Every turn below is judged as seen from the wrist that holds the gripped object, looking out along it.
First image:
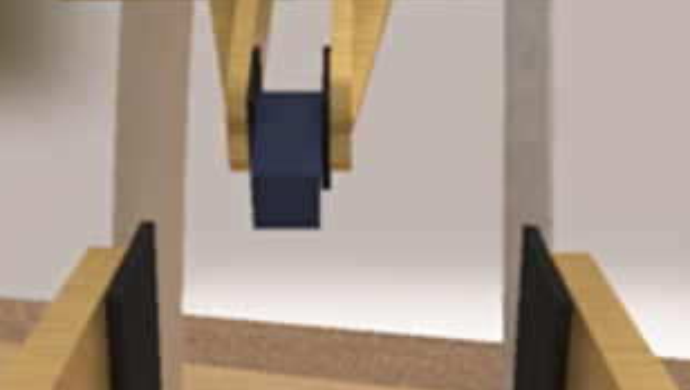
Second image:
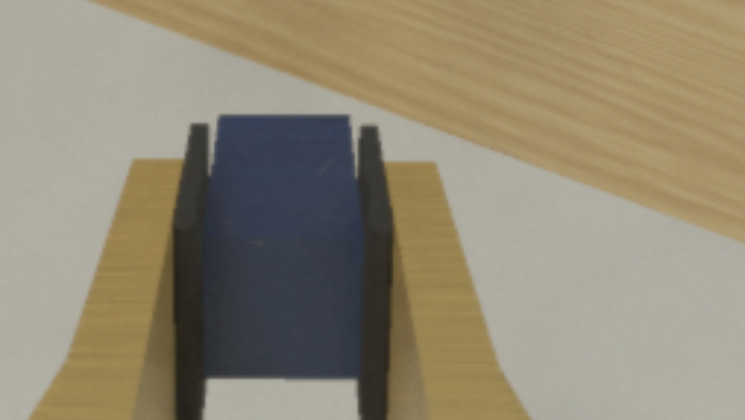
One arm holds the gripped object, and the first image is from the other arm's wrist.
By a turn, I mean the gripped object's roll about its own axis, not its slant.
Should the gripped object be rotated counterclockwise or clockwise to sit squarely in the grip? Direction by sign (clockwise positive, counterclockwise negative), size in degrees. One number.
0
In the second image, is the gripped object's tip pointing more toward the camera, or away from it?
Away
